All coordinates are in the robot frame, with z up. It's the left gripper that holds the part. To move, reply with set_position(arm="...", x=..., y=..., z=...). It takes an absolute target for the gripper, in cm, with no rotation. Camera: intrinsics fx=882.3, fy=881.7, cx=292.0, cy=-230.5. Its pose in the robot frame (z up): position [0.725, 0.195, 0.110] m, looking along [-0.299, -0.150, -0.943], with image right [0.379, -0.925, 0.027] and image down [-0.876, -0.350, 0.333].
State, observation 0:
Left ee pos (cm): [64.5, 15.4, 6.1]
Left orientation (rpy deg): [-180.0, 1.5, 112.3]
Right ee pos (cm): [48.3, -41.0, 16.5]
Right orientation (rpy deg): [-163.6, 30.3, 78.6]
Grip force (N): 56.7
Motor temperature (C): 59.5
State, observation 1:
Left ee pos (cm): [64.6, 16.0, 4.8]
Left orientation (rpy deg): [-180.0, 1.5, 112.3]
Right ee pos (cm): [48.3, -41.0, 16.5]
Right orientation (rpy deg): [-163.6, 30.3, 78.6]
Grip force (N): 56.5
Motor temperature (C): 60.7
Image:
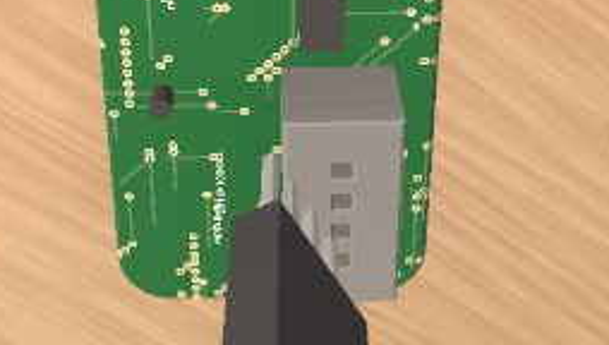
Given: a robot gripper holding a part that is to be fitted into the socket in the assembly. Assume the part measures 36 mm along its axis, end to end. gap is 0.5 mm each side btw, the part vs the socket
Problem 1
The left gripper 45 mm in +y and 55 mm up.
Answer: set_position(arm="left", x=64.6, y=20.5, z=10.3)
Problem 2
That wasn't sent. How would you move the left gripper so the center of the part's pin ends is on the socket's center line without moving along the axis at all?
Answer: set_position(arm="left", x=64.3, y=15.3, z=4.8)
